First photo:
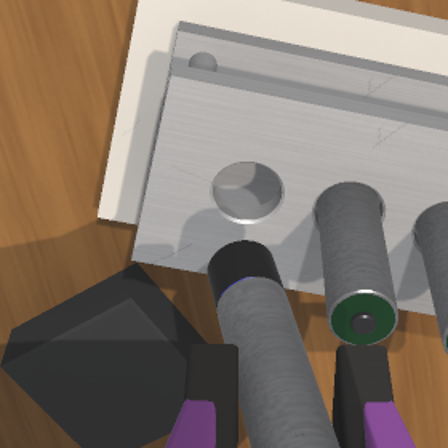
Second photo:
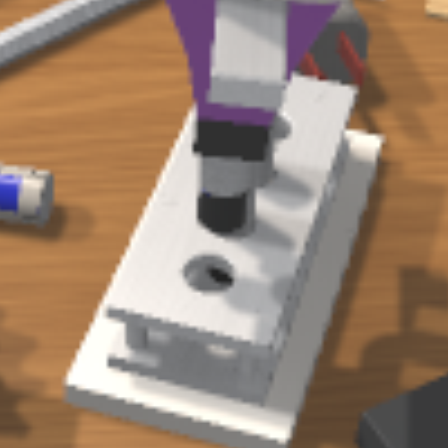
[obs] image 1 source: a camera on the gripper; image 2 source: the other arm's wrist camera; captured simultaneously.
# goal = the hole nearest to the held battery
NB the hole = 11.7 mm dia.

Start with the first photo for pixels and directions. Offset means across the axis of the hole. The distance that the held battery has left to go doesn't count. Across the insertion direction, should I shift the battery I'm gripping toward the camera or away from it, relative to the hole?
I should shift it toward the camera.
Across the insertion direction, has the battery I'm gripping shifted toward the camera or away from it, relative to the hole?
It has shifted away from the camera.
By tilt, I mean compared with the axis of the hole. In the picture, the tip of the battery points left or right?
left
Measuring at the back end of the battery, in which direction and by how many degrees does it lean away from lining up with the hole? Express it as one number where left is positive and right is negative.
-12°
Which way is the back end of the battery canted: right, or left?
It's canted right.
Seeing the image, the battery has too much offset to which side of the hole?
The left
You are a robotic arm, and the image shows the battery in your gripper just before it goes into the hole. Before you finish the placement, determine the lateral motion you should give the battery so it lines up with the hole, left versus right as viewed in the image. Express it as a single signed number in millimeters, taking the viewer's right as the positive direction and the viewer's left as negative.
+0.9 mm
